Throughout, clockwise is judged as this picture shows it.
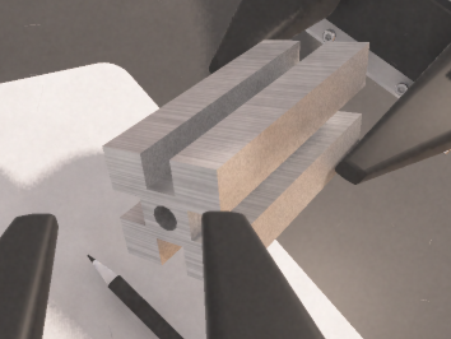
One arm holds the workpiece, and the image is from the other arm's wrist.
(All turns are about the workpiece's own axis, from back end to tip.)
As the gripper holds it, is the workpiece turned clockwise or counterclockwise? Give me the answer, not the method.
counterclockwise
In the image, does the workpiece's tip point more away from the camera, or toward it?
toward
